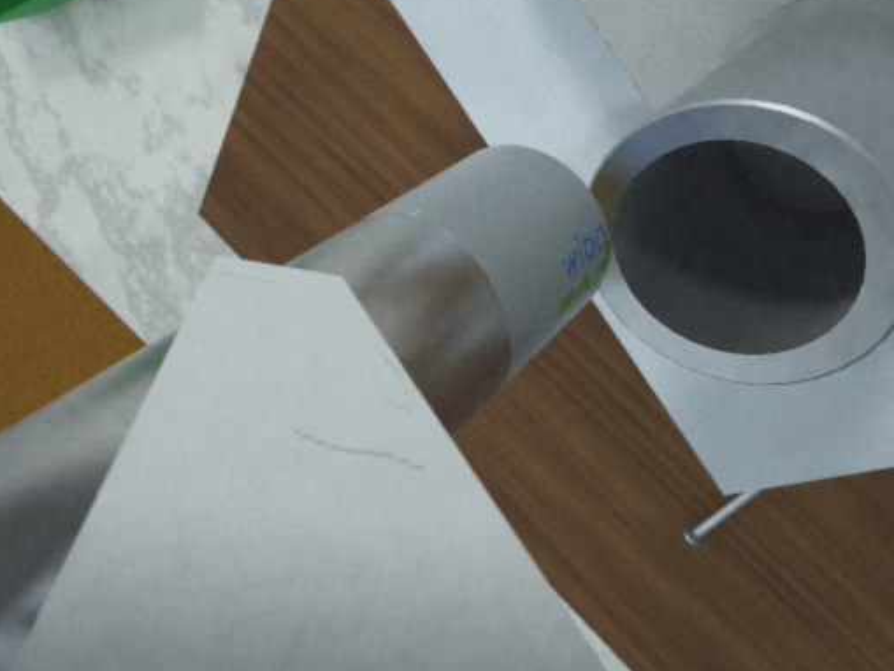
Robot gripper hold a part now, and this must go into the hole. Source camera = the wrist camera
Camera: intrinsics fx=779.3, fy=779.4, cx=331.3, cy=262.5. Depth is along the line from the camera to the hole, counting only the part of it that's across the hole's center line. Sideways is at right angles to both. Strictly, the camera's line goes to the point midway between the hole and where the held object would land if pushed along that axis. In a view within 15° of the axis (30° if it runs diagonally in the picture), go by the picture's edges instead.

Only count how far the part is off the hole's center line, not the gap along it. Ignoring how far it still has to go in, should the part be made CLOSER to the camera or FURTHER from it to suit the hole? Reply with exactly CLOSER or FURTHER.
CLOSER
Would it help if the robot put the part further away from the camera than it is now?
No
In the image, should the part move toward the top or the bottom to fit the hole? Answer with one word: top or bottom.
bottom
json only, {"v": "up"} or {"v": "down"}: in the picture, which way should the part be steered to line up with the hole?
{"v": "down"}
